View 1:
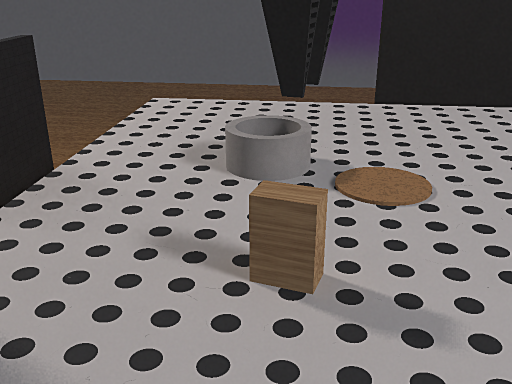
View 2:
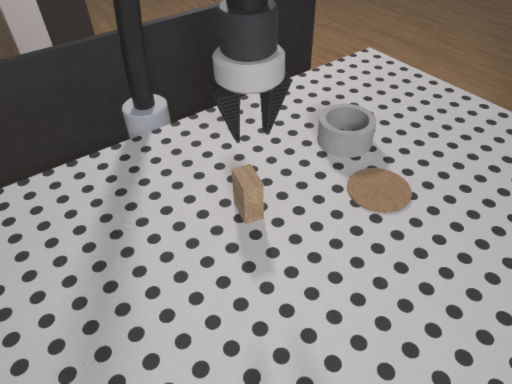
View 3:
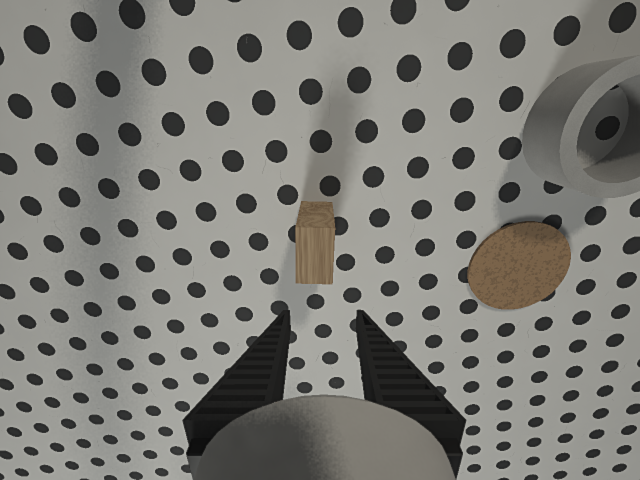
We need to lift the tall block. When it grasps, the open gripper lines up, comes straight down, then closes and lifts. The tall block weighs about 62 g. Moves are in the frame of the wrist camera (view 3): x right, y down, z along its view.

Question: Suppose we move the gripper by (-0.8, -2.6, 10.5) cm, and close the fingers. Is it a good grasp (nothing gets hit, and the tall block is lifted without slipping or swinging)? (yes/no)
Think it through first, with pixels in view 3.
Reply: Open fingertips: (292, 261) and (334, 261)
Their height above the table: 3.5 cm
Way in: clear.
The fingers overlap it by 3.5 cm from their tips.
Width at the pads: 3.0 cm
Once gripped, the pads press on it head-on.
Weight: about 62 g
Center of mass: (315, 239), 2.2 cm horizontally from the middle of where it's gripped
The pads can hold that.
Answer: yes

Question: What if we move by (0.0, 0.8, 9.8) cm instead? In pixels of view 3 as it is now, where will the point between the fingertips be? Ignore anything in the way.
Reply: (322, 300)

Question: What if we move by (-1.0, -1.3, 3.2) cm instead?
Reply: (307, 288)
